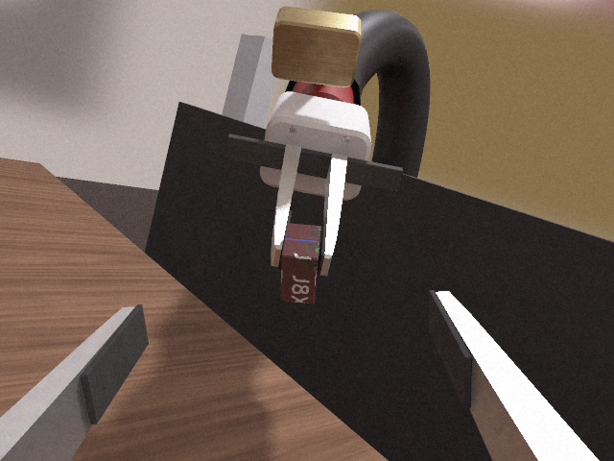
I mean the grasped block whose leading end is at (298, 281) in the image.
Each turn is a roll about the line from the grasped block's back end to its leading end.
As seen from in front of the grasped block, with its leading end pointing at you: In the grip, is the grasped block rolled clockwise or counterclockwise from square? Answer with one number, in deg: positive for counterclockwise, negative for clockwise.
+7
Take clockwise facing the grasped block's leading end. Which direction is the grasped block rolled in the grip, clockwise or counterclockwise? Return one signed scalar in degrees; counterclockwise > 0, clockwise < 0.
+7
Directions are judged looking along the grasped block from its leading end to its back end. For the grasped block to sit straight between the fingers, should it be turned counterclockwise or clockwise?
clockwise
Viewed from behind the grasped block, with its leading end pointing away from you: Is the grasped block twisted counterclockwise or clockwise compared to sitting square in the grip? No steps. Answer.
clockwise
